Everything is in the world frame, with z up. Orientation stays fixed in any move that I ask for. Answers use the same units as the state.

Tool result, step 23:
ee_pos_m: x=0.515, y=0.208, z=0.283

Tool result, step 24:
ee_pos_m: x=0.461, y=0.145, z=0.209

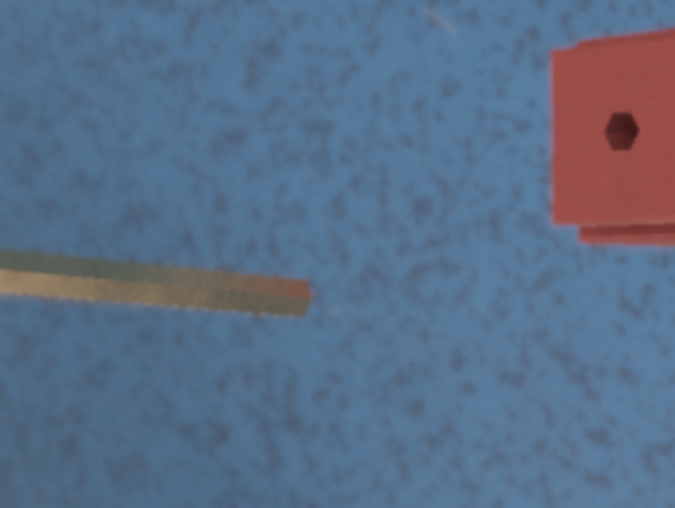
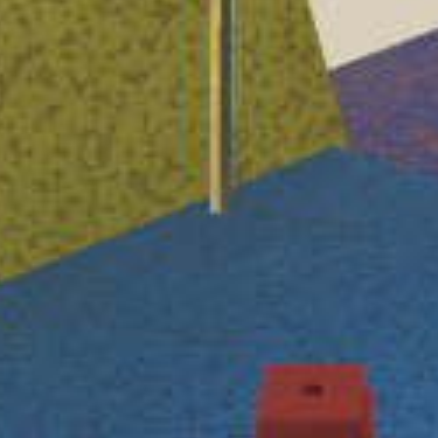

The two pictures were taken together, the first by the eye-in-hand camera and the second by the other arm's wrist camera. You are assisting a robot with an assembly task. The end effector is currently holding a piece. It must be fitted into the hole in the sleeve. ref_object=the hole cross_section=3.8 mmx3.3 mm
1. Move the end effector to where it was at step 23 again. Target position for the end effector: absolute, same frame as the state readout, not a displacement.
x=0.515, y=0.208, z=0.283

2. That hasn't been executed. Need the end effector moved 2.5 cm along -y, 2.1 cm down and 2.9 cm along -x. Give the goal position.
x=0.432, y=0.120, z=0.188
